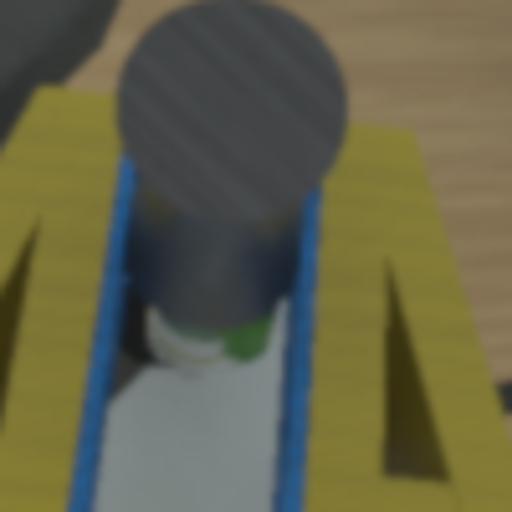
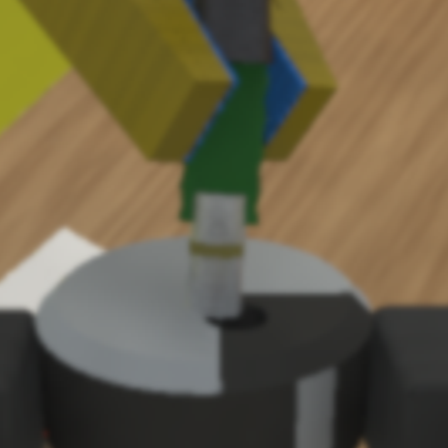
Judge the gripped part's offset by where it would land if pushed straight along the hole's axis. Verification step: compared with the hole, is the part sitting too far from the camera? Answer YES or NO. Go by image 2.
NO
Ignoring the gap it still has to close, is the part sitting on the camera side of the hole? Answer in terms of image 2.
Yes
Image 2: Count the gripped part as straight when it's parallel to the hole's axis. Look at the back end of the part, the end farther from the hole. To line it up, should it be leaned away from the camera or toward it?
Toward it
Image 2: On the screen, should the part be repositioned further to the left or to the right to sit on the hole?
It should be repositioned further to the right.
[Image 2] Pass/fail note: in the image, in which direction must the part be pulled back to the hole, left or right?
Right
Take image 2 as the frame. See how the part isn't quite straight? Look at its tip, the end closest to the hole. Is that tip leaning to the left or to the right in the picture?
Left
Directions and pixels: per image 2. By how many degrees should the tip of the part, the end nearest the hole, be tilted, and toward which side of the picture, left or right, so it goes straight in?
3.2° to the right
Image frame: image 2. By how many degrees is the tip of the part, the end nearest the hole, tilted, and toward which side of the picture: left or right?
3.2° to the left
